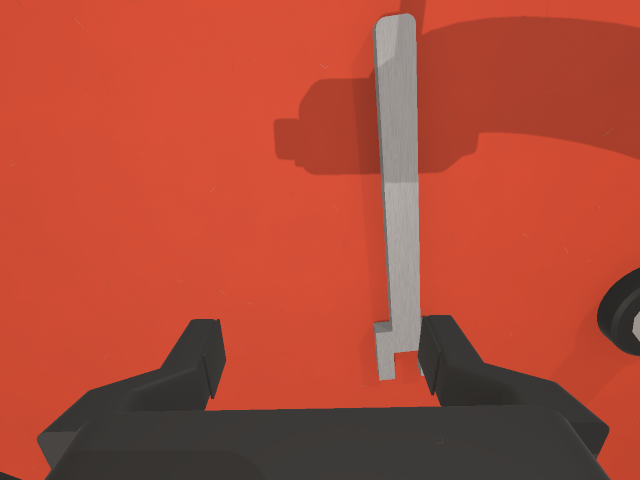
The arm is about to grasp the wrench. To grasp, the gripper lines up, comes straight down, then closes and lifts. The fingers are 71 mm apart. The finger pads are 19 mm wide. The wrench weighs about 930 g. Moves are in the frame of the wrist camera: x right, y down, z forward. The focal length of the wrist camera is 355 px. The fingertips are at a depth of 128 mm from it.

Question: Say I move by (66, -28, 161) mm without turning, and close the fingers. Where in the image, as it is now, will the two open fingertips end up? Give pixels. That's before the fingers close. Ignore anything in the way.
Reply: (358, 249) and (446, 247)

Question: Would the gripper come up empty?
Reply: No.

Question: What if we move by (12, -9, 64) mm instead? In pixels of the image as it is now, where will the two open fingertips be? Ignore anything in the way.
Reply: (278, 289) and (409, 287)

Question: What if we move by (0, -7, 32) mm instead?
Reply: (242, 305) and (399, 302)
